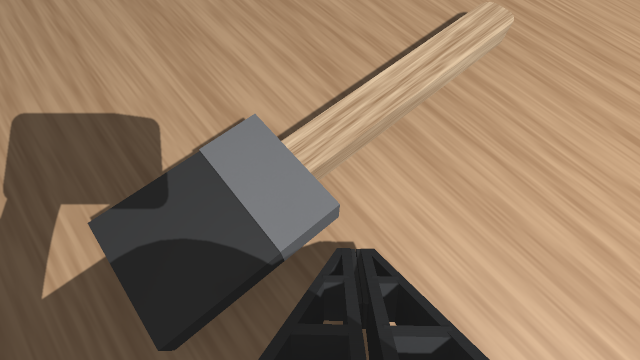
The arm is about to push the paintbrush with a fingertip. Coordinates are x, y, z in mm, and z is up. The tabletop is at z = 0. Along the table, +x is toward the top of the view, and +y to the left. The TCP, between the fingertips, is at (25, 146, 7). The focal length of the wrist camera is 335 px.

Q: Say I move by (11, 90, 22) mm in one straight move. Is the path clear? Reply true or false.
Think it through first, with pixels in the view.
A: Path of the gripper's tip: (354, 259) to (56, 207)
Height above the table: 7 mm to 29 mm
After 16 mm, a finger hits the paintbrush at (289, 244).
Answer: false
